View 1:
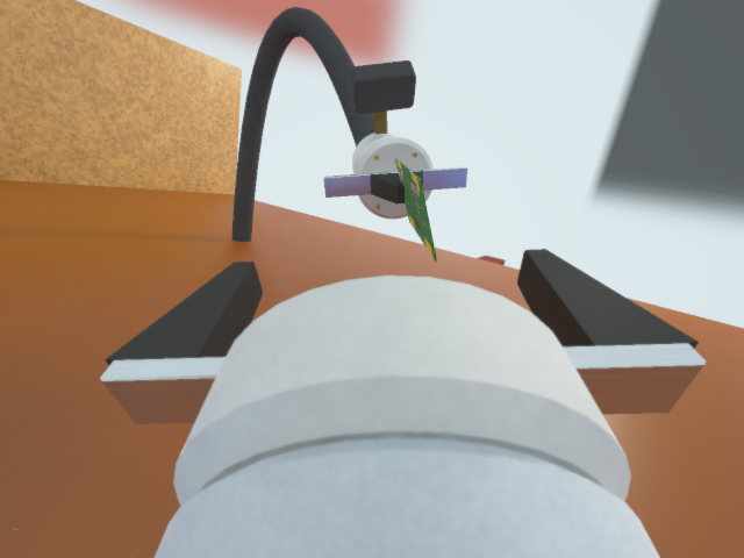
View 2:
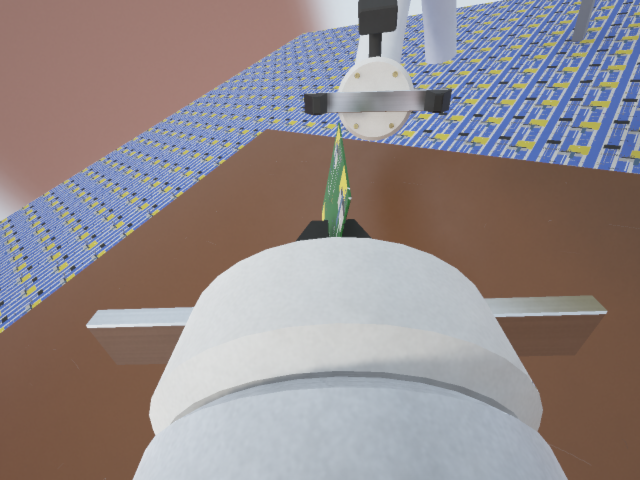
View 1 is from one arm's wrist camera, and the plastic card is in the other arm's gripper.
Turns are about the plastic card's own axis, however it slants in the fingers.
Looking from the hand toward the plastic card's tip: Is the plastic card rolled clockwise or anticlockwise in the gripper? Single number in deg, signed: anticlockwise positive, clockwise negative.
-12
